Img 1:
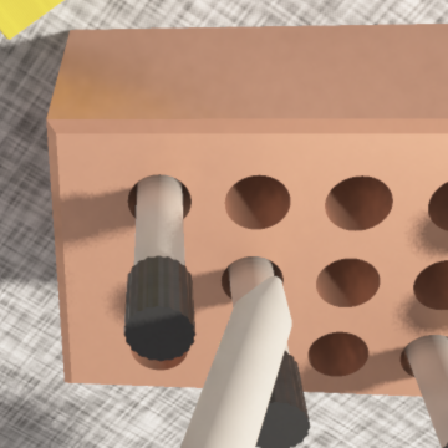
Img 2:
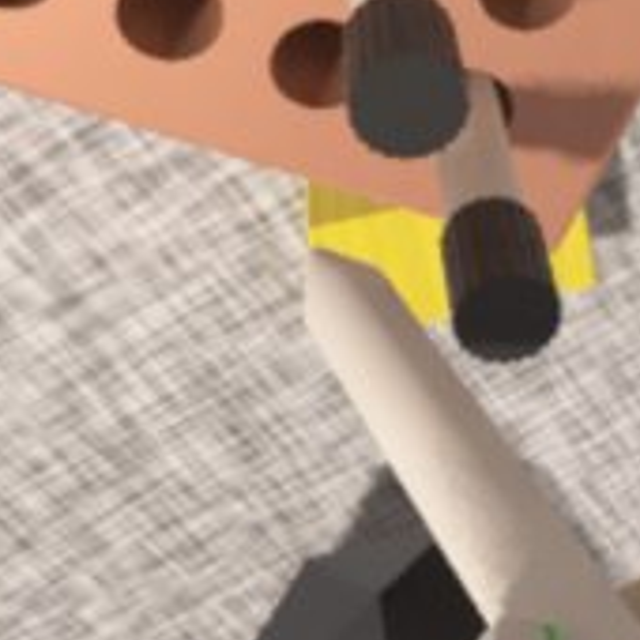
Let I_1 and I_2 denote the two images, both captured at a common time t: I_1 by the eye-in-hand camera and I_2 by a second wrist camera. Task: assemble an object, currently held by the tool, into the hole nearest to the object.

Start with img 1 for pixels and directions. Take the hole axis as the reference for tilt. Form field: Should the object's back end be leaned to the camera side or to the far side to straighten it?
The back end should be leaned 4.3° to the camera side.
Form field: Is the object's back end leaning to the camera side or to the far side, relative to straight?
The back end leans 4.3° to the far side.
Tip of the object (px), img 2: (316, 255)
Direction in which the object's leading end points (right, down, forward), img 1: [0.42, -0.57, 0.70]
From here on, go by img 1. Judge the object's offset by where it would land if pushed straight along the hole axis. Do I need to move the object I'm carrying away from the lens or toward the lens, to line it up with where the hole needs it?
I need to move it away from the lens.
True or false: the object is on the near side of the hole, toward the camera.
True
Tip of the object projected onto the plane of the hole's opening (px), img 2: (312, 98)
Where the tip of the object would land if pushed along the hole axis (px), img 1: (255, 182)
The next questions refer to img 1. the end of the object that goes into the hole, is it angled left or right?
right
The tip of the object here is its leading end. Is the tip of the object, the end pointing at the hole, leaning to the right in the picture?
Yes
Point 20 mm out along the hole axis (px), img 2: (325, 158)
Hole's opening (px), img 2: (321, 65)
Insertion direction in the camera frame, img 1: [0.11, -0.48, 0.87]
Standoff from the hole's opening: 30.7 mm
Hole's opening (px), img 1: (257, 202)
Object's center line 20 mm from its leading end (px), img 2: (400, 381)
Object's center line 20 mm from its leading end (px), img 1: (241, 377)
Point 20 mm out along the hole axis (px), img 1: (269, 264)
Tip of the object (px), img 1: (274, 281)
